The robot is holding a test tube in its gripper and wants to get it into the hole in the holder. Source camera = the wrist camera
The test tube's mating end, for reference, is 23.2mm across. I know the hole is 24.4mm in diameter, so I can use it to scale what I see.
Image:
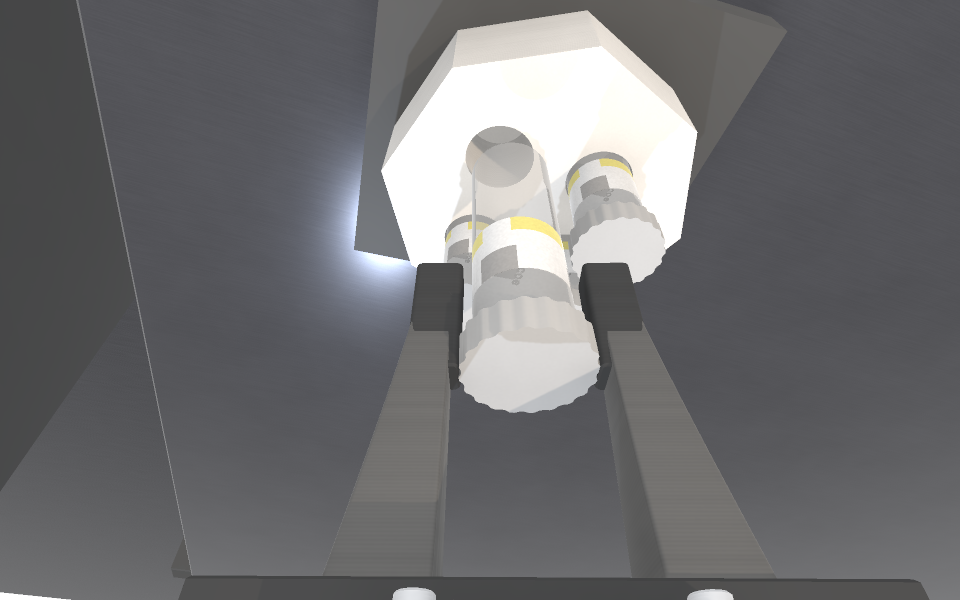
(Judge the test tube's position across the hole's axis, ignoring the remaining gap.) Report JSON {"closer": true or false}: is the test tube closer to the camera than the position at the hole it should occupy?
{"closer": true}
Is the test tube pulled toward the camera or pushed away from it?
pulled
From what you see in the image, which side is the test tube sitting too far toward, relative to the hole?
The right
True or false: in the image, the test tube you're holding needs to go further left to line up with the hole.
True
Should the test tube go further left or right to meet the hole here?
left
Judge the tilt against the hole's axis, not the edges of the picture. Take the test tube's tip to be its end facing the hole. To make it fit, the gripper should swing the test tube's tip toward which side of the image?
Right
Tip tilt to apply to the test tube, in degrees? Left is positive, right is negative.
-2°
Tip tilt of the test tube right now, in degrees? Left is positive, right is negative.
+2°
